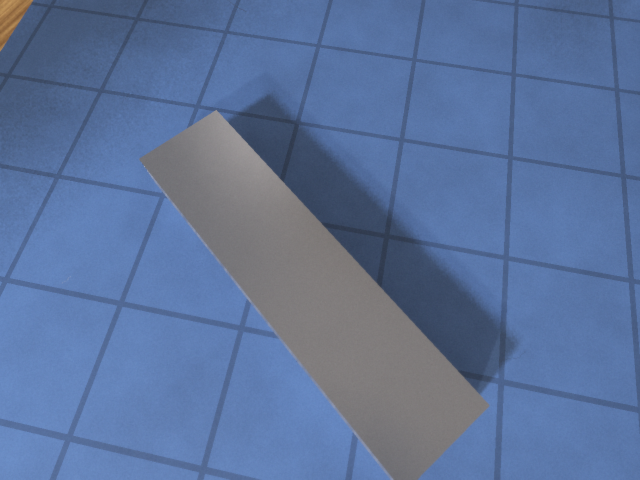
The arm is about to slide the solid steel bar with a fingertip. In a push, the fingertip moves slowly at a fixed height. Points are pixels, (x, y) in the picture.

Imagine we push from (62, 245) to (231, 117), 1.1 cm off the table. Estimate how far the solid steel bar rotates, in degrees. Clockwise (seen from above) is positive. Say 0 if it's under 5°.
25
